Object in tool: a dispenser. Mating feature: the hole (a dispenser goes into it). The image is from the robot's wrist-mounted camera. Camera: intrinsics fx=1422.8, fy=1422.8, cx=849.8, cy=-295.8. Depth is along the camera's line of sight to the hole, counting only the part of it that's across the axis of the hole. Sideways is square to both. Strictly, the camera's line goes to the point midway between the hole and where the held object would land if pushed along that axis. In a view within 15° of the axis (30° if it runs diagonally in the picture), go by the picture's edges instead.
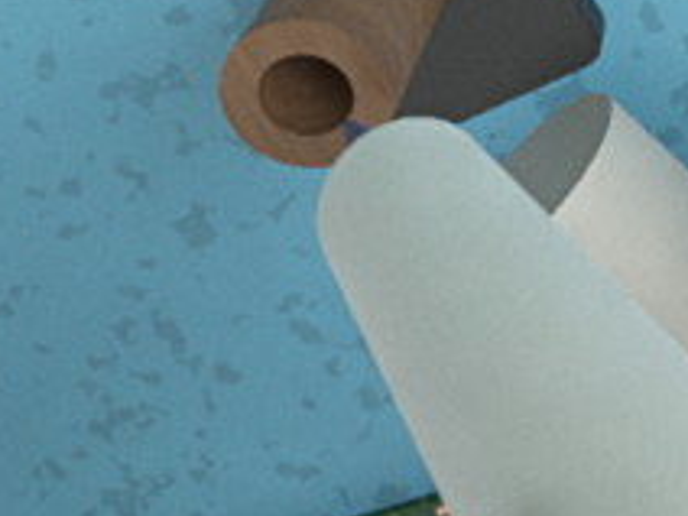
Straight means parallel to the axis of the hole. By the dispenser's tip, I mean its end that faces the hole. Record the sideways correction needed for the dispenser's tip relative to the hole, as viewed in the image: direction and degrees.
Right, 14°
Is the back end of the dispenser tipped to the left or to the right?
right
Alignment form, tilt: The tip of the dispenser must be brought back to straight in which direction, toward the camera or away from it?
The tip must be brought back 29° toward the camera.
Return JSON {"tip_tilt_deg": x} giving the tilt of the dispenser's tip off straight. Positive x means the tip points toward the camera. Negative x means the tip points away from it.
{"tip_tilt_deg": -29}
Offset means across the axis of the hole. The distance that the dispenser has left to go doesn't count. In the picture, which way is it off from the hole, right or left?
right
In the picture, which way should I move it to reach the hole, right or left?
left
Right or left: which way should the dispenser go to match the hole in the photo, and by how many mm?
Left, 5.1 mm
